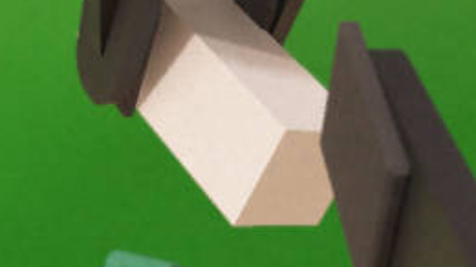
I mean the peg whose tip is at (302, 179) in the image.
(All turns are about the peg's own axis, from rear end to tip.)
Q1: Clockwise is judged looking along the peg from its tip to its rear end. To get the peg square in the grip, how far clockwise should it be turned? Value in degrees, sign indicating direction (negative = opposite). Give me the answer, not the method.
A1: -13
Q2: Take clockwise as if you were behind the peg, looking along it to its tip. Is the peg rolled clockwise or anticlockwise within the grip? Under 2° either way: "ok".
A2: anticlockwise
